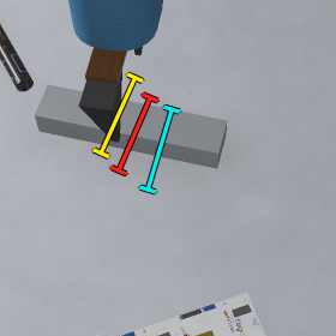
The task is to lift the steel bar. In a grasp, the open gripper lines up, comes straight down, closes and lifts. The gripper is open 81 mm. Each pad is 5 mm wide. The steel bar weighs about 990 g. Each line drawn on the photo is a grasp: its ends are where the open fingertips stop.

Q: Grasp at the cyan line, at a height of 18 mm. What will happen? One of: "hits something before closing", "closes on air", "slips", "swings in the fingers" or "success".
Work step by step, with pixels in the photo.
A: Open fingertips: (147, 189) and (171, 109)
Way in: clear.
The fingers overlap it by 6 mm from their tips.
Width at the pads: 34 mm
Once gripped, the pads press on it about 10° from head-on.
Weight: about 990 g
Center of mass: (131, 126), 30 mm horizontally from the middle of where it's gripped
That's more twist than the pads can resist.
Answer: swings in the fingers
